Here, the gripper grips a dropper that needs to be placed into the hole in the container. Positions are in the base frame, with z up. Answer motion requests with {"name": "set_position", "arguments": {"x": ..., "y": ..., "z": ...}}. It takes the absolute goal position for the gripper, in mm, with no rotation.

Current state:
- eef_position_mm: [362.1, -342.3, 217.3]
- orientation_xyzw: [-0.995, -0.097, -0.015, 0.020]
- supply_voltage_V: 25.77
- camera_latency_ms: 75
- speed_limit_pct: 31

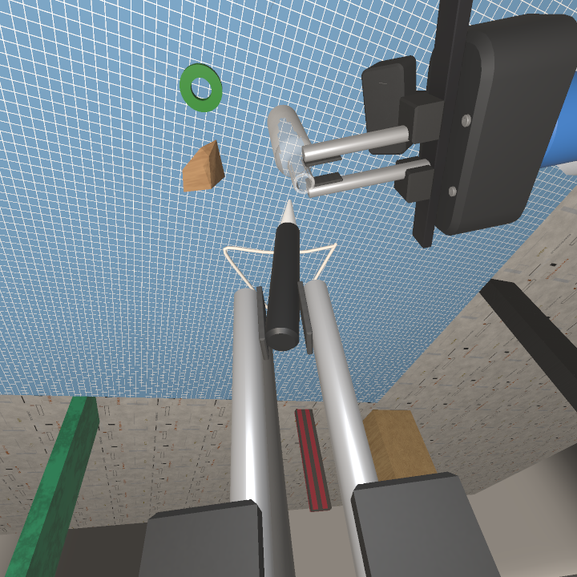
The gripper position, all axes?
[362.1, -342.3, 217.3]
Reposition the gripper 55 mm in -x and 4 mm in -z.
{"name": "set_position", "arguments": {"x": 307.1, "y": -342.3, "z": 213.3}}
